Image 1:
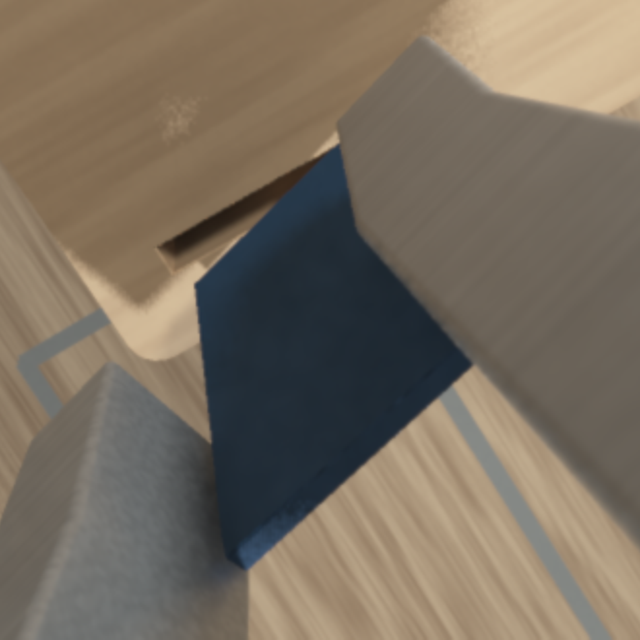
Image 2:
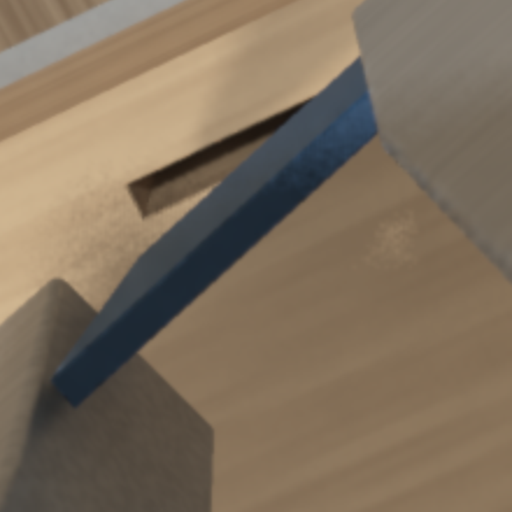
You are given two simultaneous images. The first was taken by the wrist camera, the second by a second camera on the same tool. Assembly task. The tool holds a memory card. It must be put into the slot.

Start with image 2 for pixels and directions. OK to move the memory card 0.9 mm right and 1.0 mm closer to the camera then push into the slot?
No. Swing the memory card's tail end 3.9° right and 8.5° farther from the camera, pivoting on its leading end. Turn it 16.7° clockwise, as seen from its tail end. Then make that move, and slide it straight in.
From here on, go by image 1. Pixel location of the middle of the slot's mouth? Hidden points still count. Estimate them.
x=281, y=195
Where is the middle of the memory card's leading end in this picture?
x=293, y=200
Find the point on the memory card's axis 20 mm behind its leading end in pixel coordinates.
x=328, y=342
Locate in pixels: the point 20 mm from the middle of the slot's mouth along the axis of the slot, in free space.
x=294, y=300
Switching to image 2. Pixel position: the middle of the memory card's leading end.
x=267, y=158
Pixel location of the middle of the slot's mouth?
x=281, y=133
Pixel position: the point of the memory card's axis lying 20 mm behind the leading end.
x=242, y=208
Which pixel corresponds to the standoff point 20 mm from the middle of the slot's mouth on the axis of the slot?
x=278, y=224
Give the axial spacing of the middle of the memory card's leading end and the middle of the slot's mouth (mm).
3.4
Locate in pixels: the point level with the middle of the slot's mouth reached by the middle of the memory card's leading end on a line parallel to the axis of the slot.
x=268, y=144
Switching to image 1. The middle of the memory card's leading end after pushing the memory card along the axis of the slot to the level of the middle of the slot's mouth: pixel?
x=291, y=184
